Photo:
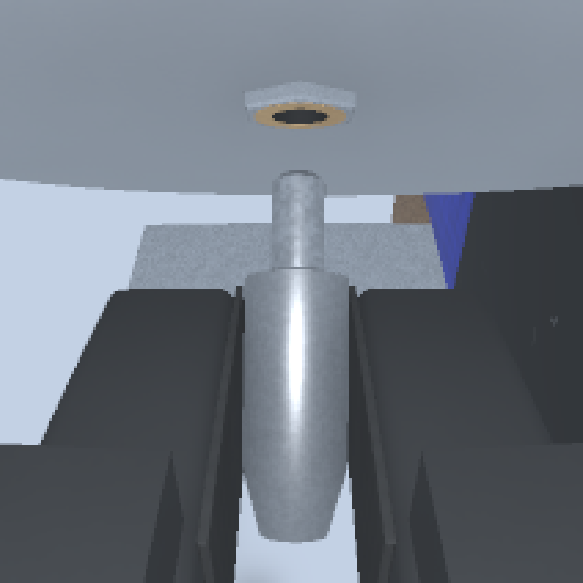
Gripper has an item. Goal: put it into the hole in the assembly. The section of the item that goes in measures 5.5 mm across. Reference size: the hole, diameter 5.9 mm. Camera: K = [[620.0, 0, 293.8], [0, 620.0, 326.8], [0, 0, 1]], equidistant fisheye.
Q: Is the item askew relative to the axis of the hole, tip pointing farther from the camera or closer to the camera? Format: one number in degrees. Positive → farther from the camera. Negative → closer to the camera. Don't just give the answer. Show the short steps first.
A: If it were straight, the item would be seen about 79° from end-on
It's seen about 71° from end-on
Its tail end leans 79 - 71 = 8° closer to the camera, so its tip points farther from the camera
Final answer: 8
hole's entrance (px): [300, 116]
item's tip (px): [299, 176]
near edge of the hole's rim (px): [300, 108]
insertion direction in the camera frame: [0.00, -1.00, -0.06]
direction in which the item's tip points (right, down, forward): [0.01, -1.00, 0.09]
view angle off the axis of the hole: 74°
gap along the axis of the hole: 6.2 mm
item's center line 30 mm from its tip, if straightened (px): [299, 459]
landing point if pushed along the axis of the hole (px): [298, 119]
